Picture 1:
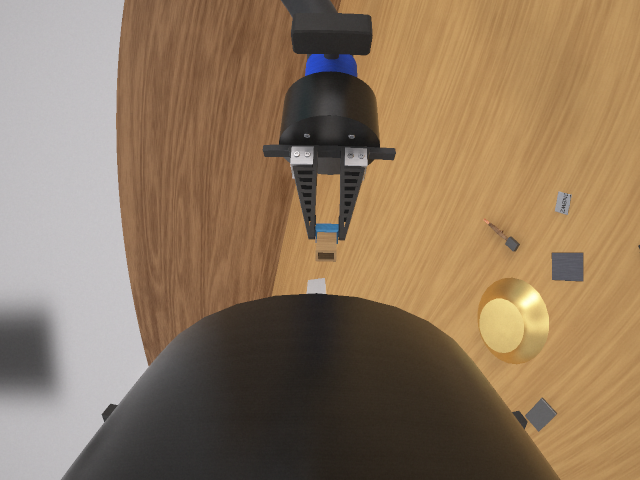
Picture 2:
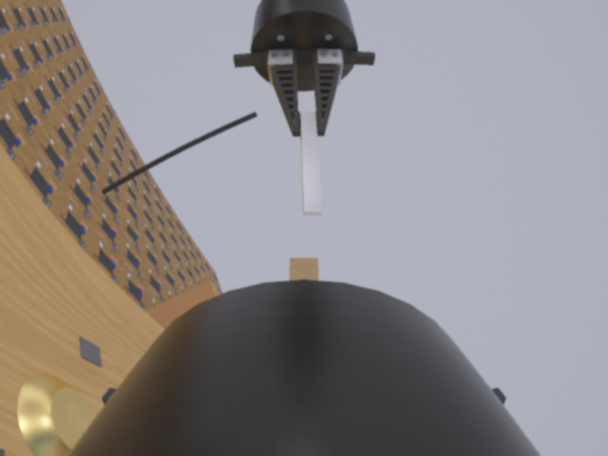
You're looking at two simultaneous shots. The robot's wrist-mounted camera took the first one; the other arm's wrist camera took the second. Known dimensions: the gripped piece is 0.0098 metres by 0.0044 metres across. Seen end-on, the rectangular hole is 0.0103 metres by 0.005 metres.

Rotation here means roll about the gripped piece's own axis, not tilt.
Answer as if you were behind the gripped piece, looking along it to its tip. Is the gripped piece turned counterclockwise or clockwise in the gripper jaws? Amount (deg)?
9.1° counterclockwise

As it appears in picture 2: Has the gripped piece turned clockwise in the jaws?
yes
